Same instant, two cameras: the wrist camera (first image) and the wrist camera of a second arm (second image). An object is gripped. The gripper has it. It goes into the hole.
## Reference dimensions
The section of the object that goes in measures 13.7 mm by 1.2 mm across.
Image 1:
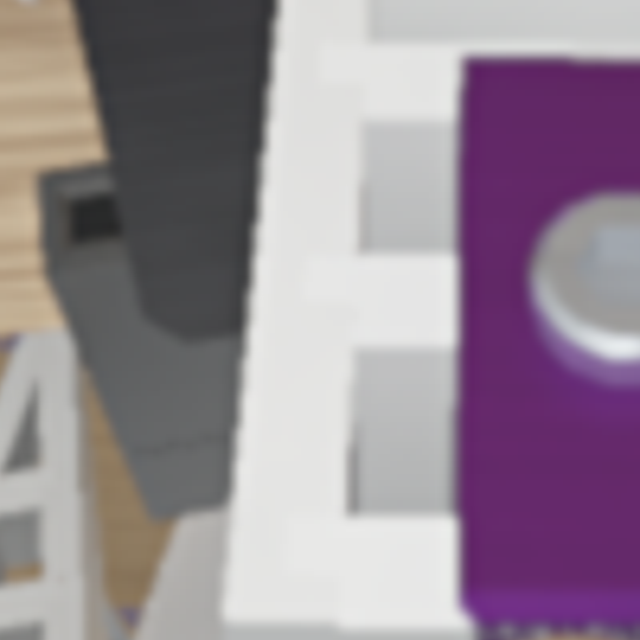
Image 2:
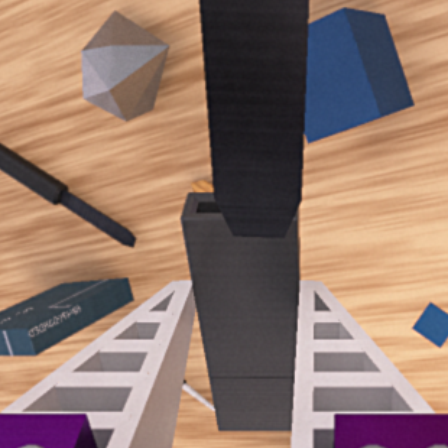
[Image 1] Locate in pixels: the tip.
(243, 330)
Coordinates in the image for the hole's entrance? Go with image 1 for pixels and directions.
(173, 198)
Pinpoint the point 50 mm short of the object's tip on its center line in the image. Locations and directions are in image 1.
(201, 48)
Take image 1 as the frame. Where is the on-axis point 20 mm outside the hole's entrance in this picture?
(140, 93)
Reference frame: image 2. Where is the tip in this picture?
(258, 236)
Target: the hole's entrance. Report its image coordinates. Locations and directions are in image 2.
(240, 204)
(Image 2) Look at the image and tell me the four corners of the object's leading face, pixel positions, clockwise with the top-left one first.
(233, 233), (284, 235), (284, 238), (233, 236)
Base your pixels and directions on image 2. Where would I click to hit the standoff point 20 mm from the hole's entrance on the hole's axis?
(231, 103)
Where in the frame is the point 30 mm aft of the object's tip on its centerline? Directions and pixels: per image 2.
(255, 63)
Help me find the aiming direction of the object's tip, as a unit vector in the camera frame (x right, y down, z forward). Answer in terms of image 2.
[-0.05, 0.77, 0.64]
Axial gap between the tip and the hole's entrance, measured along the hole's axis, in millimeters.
1.9 mm
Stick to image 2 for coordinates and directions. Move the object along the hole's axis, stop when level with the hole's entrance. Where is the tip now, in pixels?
(259, 245)
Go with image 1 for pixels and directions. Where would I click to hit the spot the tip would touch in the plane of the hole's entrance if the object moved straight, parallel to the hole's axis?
(245, 339)
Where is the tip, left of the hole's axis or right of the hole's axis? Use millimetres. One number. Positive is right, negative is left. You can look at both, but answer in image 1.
2.1
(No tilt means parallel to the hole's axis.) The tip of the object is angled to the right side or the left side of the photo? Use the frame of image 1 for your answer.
It is angled to the left side.
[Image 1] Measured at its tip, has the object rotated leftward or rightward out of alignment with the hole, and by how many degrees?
Leftward, 2.6°
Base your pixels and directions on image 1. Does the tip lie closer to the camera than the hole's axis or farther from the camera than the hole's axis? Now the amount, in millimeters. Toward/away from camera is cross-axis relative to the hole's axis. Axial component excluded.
Closer, 11.9 mm
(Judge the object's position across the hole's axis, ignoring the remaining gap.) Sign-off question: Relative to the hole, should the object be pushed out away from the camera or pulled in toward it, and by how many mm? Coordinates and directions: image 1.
Out away from the camera, 11.9 mm
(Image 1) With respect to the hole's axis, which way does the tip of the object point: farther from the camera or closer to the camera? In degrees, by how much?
Farther, 1.0°
